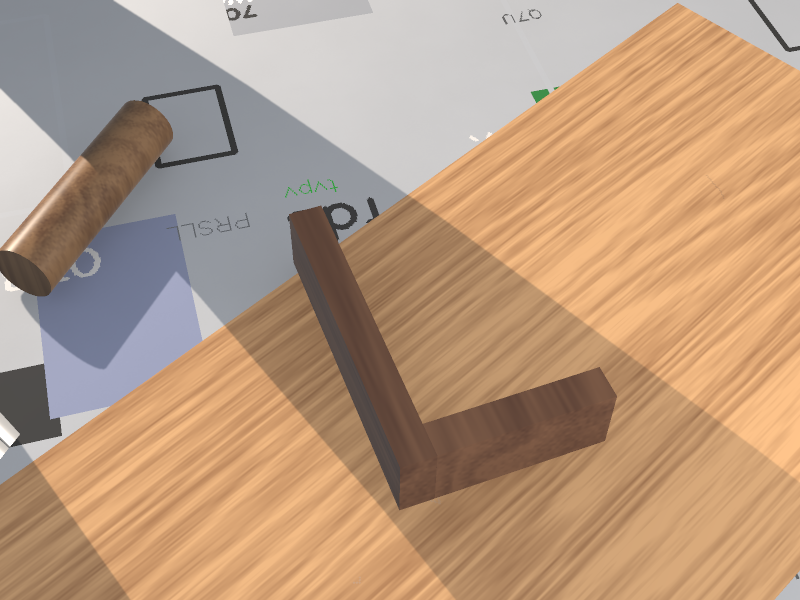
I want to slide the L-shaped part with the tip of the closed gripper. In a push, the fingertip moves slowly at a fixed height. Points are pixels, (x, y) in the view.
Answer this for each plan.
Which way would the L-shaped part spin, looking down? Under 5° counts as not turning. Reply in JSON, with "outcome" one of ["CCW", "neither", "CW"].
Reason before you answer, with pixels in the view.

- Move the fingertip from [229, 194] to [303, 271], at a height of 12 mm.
Center of mass: [412, 377]
The line of the push goes through the center of mass.
That leaves almost no lever to turn it.
Answer: {"outcome": "neither"}
